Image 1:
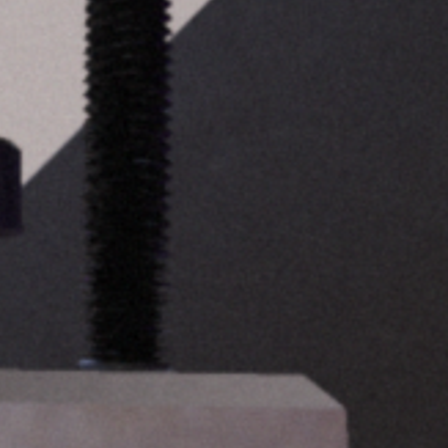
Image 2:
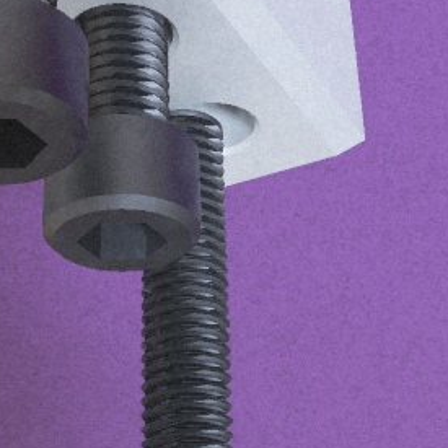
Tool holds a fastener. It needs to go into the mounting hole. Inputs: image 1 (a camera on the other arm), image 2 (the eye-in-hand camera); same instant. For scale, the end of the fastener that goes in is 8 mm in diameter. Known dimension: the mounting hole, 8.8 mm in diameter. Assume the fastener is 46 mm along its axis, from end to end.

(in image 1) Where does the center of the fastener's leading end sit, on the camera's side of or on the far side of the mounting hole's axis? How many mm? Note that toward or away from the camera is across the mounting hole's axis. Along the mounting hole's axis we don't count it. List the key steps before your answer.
Image 1: tip at [124, 370], mounting hole at [146, 375]
Image 2: tip at [182, 128], mounting hole at [210, 130]
Let g be the gap along the axis, d the offset away from image 1's camera, and s the offset to the right in image 1
s ≈ -1.8 mm
In image 1 it looks 0.4 mm out along the axis: 1.0 g - 0.02 d = 0.4
In image 2 it looks -2.6 mm across the axis (right is positive): 0.96 d + 0.29 s = -2.6
Solving: g = 0.4 mm, d = -2.2 mm
=> 2.2 mm to the camera's side

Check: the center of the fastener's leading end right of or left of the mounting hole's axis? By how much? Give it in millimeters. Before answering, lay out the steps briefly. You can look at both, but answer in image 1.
Tip at [124, 370], mounting hole at [146, 375]
Gap along the axis ≈ 0.3 mm
Pushed straight in, it lands at [125, 374]
Its miss has a component of 21.6 px left
Scale that way ≈ 12.06 px/mm
Offset = 21.6 / 12.06 = 1.8 mm
=> 1.8 mm left

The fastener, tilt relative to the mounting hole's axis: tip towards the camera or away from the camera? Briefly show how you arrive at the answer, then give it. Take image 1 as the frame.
Tip at [124, 370]
30 mm back along its center line: [128, 17]
If it were straight, that would be at [116, 20]
The difference has a component of 2.2 px towards the camera
At about 2.78 px/mm, that's 2.2 / 2.78 = 0.8 mm
Its rear end leans asin(0.8 / 30) = 2° that way, so its tip points away from the camera
=> away

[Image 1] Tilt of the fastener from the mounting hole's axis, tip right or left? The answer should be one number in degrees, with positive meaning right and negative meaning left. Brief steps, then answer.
Tip at [124, 370]
30 mm back along its center line: [128, 17]
If it were straight, that would be at [116, 20]
The difference has a component of 12.2 px right
At about 11.3 px/mm, that's 12.2 / 11.3 = 1.1 mm
Its rear end leans asin(1.1 / 30) = 2° that way, so its tip points left
=> -2
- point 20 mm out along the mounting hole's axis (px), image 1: [139, 138]
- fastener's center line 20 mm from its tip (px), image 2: [185, 324]
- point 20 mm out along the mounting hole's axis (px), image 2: [218, 320]
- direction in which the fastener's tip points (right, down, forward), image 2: [-0.04, -0.91, 0.41]
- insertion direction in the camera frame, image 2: [-0.06, -0.89, 0.44]
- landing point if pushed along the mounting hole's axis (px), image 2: [182, 125]

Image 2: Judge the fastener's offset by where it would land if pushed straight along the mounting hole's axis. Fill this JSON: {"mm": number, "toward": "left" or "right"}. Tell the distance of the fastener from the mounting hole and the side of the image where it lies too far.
{"mm": 2.7, "toward": "left"}
